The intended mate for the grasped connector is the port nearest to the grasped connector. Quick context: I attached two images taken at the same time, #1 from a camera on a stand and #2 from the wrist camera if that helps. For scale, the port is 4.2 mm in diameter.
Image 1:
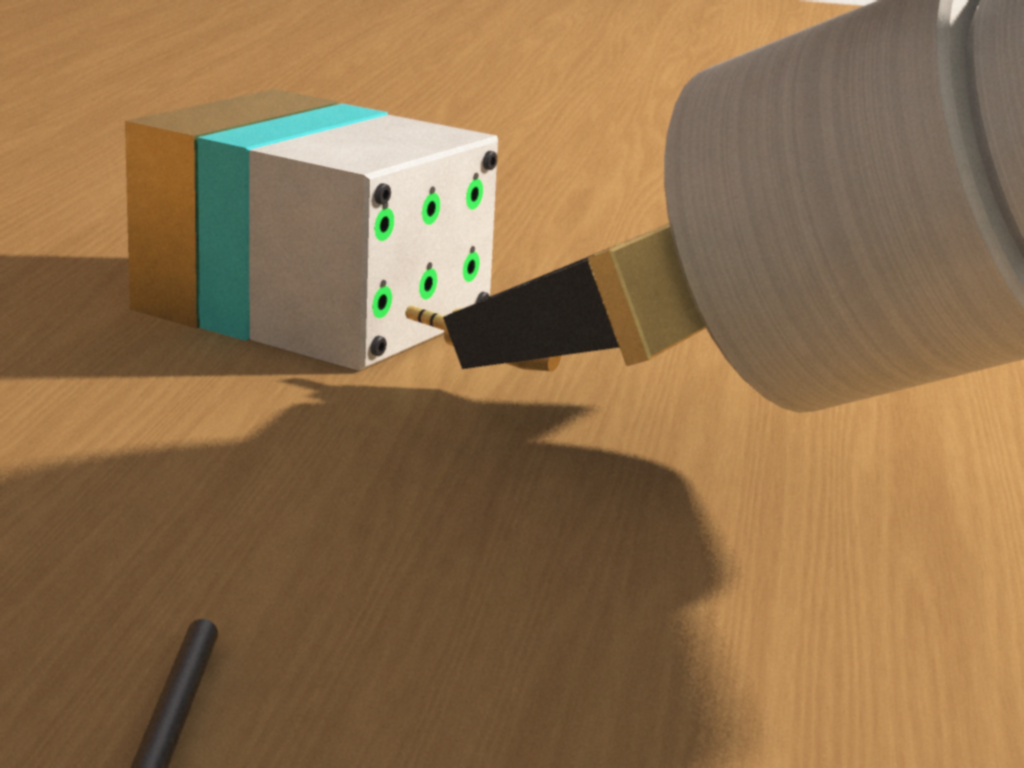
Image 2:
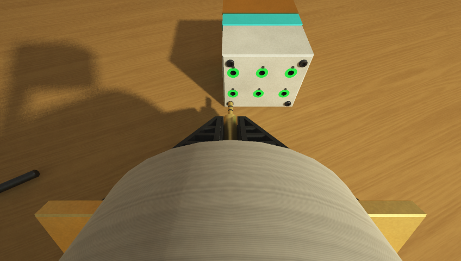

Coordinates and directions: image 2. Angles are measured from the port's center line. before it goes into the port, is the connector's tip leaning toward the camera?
yes

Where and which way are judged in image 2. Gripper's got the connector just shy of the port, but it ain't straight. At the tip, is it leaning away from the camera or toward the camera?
Toward

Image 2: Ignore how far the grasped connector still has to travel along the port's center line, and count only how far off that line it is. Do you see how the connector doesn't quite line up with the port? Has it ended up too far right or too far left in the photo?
It's ended up too far left.
